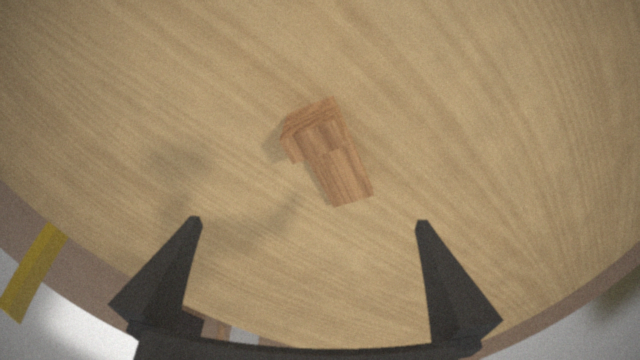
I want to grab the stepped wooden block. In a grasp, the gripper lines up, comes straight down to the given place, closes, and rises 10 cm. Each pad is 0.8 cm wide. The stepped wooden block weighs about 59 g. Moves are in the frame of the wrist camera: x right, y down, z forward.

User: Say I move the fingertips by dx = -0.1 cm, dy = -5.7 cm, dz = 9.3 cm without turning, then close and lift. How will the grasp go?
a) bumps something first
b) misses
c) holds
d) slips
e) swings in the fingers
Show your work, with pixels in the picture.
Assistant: Open fingertips: (245, 137) and (376, 137)
Their height above the table: 2.5 cm
Way in: clear.
The fingers overlap it by 2.2 cm from their tips.
Width at the pads: 4.9 cm
Once gripped, the pads press on it head-on.
Weight: about 59 g
Center of mass: (327, 149), 2.2 cm horizontally from the middle of where it's gripped
The pads can hold that.
Answer: c

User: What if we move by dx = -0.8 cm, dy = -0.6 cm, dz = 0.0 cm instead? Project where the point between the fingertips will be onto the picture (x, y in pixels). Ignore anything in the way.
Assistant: (288, 212)

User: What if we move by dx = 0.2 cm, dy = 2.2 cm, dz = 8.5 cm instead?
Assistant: (313, 235)

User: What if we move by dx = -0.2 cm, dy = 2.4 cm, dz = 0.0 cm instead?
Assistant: (301, 272)

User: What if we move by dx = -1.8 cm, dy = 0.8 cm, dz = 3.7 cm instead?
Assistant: (280, 228)

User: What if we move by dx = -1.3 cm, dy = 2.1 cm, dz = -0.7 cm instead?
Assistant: (277, 271)

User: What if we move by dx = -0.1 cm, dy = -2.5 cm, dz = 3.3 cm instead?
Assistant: (306, 174)

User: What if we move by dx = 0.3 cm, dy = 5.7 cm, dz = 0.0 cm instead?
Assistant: (312, 329)
